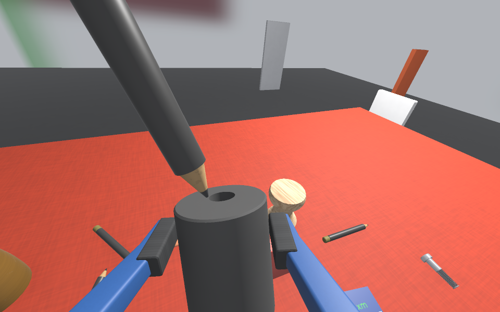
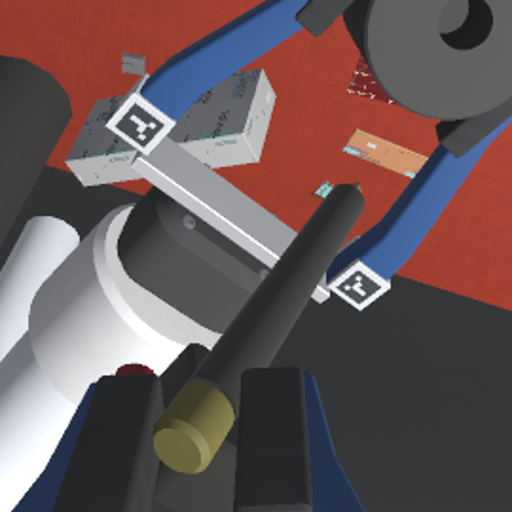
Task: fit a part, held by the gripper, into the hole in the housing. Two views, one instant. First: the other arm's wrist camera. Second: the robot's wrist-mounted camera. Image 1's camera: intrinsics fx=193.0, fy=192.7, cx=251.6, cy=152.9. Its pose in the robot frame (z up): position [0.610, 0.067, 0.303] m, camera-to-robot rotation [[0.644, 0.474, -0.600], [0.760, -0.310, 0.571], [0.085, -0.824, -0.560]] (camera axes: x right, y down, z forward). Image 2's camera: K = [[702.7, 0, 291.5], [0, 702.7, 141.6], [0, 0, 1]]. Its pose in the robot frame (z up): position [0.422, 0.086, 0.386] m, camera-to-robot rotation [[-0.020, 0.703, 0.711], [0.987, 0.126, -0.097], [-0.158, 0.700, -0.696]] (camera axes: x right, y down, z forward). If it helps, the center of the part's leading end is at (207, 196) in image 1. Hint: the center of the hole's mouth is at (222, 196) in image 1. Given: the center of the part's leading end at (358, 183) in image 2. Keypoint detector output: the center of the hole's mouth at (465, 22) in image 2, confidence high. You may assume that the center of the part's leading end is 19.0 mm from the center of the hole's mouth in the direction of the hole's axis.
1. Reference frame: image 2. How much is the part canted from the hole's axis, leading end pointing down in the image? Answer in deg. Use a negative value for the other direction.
-1

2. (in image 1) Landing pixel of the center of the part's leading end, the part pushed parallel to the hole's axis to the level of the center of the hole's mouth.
(213, 249)

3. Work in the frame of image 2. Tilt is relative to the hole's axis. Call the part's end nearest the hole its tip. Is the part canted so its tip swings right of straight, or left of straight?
Right

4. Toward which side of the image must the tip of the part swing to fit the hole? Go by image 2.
Left

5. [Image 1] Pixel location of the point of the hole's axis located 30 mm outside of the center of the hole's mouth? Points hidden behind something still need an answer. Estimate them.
(216, 147)

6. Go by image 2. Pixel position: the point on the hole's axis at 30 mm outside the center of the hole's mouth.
(497, 43)

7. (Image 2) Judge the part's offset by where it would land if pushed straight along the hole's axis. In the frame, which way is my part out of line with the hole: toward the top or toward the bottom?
bottom

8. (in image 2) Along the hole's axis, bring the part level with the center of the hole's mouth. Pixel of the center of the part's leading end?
(350, 159)

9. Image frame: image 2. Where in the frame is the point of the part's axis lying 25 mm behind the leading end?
(331, 222)
